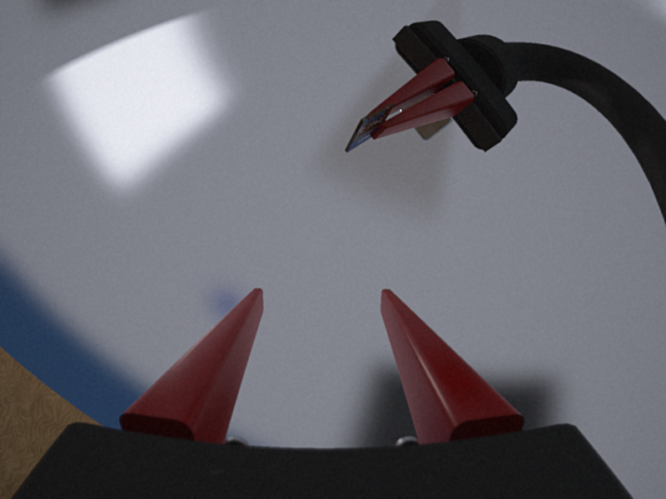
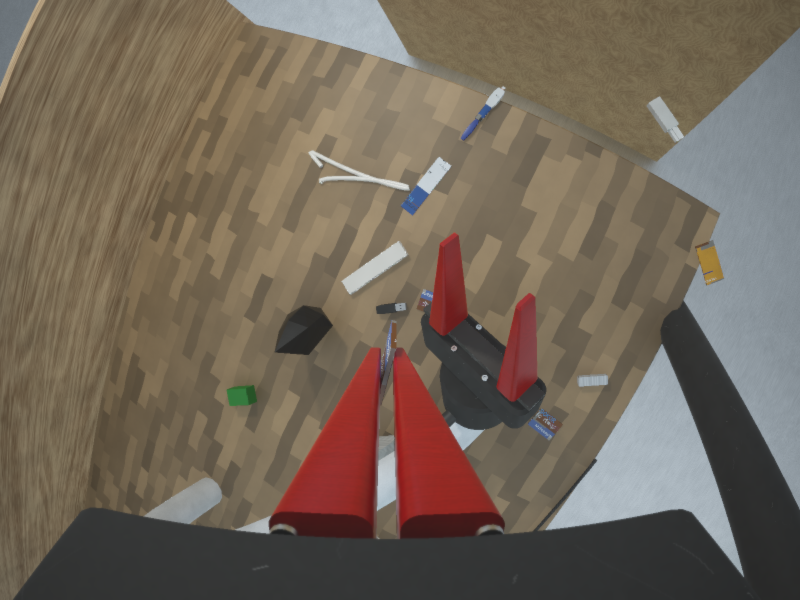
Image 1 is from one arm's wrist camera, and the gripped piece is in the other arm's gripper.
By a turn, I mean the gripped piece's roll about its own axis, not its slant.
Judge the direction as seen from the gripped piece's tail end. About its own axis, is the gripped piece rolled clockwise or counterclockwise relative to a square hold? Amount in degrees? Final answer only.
Clockwise, 13°
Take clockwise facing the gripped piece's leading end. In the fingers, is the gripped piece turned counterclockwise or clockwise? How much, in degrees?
Counterclockwise, 13°
